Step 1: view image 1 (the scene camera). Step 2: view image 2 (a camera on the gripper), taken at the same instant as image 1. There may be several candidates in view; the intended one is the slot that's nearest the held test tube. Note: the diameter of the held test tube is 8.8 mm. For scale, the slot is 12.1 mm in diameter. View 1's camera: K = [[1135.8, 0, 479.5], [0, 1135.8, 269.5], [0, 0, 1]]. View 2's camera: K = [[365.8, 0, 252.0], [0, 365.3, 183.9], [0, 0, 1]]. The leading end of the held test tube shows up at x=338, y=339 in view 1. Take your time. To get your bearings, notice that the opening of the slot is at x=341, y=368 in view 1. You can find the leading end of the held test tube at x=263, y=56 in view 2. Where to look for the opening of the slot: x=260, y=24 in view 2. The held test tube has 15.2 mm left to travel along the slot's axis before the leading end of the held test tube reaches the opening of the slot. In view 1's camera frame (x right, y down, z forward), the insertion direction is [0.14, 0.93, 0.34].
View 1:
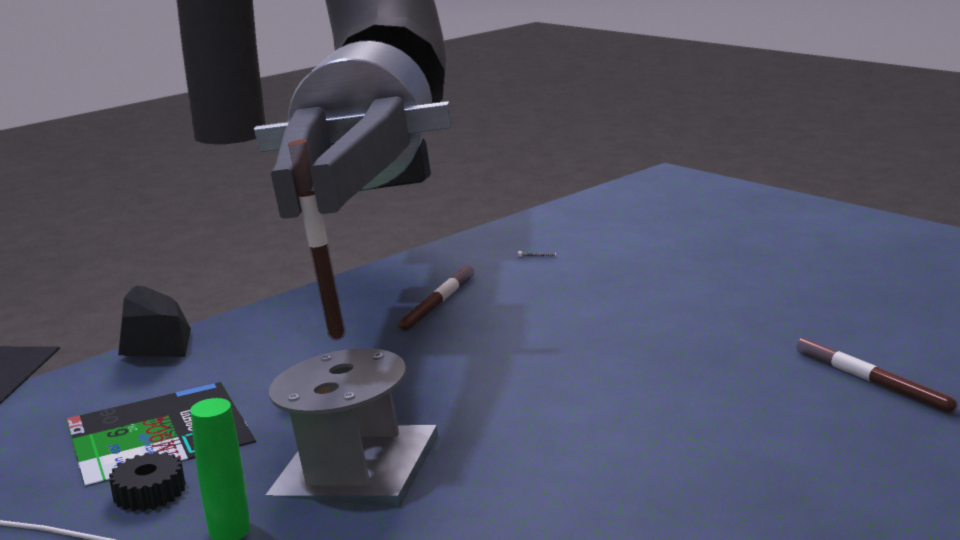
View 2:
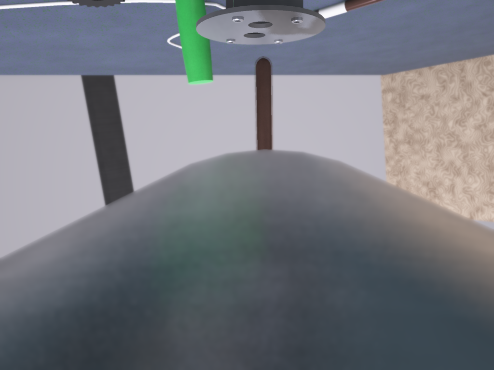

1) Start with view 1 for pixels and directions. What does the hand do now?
Move the held test tube 1.3 mm to the left. Then slide it straight in.
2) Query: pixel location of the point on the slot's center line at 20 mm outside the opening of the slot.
x=333, y=331
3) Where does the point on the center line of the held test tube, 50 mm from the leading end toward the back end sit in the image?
x=318, y=243
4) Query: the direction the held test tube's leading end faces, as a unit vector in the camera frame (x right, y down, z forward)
[0.14, 0.93, 0.34]
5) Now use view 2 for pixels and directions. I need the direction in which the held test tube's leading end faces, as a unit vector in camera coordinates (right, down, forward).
[-0.02, -0.99, -0.15]
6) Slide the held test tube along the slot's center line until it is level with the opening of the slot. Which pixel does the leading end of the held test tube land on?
x=262, y=24
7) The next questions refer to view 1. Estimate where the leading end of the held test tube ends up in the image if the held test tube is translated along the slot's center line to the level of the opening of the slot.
x=343, y=367
